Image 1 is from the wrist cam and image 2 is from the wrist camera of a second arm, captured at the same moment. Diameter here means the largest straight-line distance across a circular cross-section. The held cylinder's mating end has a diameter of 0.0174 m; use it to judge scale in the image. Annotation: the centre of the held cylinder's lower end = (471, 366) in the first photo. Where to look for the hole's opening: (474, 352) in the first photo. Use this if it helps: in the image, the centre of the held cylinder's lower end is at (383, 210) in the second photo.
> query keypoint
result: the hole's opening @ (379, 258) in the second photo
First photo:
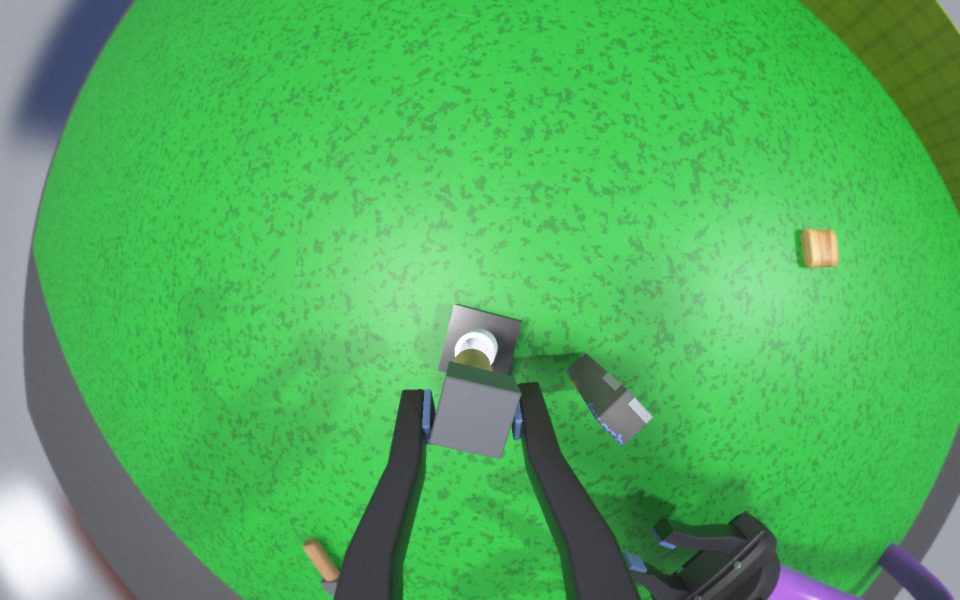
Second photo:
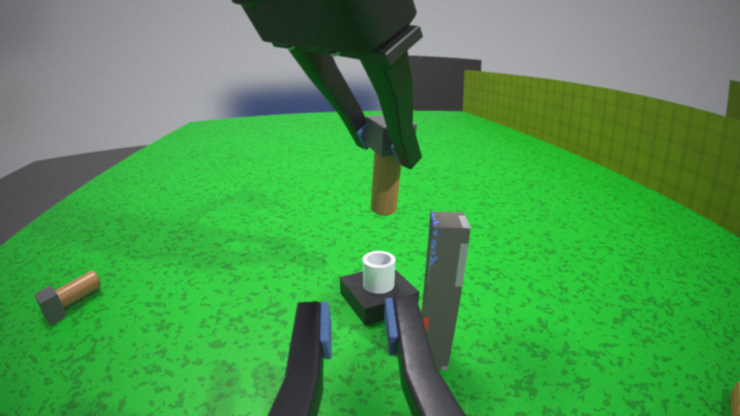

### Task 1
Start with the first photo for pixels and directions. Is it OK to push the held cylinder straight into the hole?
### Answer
Not yet. Tilt the held cylinder's back end 8° to the left and 3° toward the top of the picture, pivoting on its leading end. Shift the held cylinder 3.3 mm to the left. Then slide it straight in.
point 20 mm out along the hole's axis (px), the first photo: (469, 359)
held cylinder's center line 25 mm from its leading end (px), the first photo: (472, 382)
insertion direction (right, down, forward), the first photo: [0.11, -0.02, 0.99]
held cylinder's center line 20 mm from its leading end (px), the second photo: (385, 183)
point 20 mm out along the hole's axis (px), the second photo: (379, 233)
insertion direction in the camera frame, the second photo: [0.00, 0.92, 0.38]
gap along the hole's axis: 38.1 mm
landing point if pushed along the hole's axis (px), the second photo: (382, 260)
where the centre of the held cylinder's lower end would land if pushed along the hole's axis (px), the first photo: (480, 352)
